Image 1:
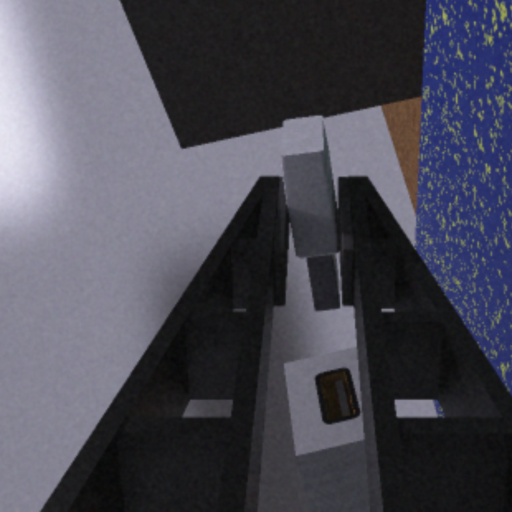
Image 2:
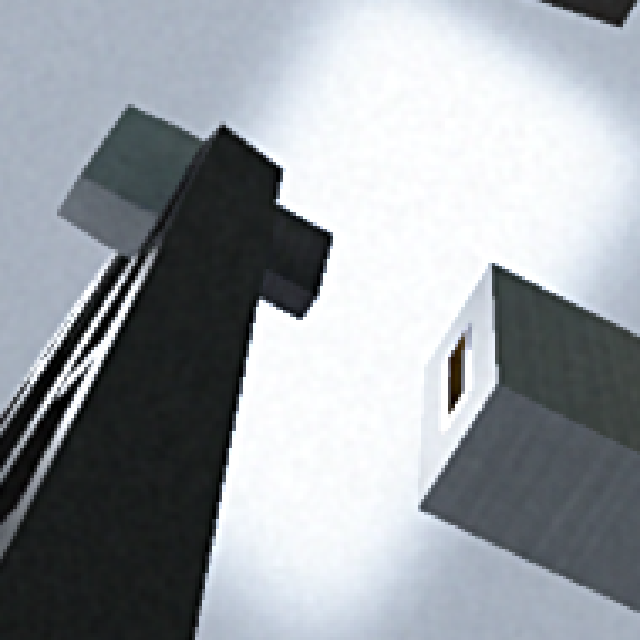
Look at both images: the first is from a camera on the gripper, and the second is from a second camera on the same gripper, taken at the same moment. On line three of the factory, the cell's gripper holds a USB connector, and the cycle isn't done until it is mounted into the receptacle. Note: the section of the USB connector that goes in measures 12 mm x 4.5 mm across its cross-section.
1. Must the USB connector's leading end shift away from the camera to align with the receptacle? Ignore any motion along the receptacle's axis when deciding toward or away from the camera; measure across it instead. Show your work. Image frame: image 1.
Image 1: tip at (327, 291), receptacle at (336, 394)
Image 2: tip at (319, 276), receptacle at (456, 374)
Let g be the gap along the axis, d the offset away from image 1's camera, and s the offset to the right in image 1
s ≈ 2.2 mm
In image 1 it looks 17.3 mm out along the axis: 0.78 g + 0.63 d - 0.01 s = 17.3
In image 2 it looks -3.0 mm across the axis (down is positive): -0.54 d - 0.84 s = -3.0
Solving: g = 20.5 mm, d = 2.1 mm
So: No
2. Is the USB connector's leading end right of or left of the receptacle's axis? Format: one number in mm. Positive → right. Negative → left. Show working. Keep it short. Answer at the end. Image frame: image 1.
Tip at (327, 291), receptacle at (336, 394)
Gap along the axis ≈ 20.6 mm
Pushed straight in, it lands at (346, 384)
Its miss has a component of 12.0 px right
Scale that way ≈ 5.38 px/mm
Offset = 12.0 / 5.38 = 2.2 mm
So: 2.2
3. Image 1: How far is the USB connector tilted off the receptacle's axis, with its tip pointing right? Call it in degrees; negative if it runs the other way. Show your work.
Tip at (327, 291)
30 mm back along its center line: (303, 137)
If it were straight, that would be at (294, 137)
The difference has a component of 8.2 px right
At about 6.04 px/mm, that's 8.2 / 6.04 = 1.4 mm
Its back end leans asin(1.4 / 30) = 3° that way, so its tip points left
So: -3
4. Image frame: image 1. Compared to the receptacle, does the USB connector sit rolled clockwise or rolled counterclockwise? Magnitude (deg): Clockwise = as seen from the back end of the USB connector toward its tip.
Clockwise, 7°
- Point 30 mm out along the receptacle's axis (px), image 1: (306, 254)
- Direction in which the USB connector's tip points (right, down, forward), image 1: [0.14, 0.92, 0.35]
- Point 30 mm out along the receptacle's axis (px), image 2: (238, 266)
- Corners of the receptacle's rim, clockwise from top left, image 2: (466, 328), (466, 391), (446, 423), (447, 358)
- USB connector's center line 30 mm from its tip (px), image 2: (98, 158)
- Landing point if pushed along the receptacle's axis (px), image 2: (466, 348)
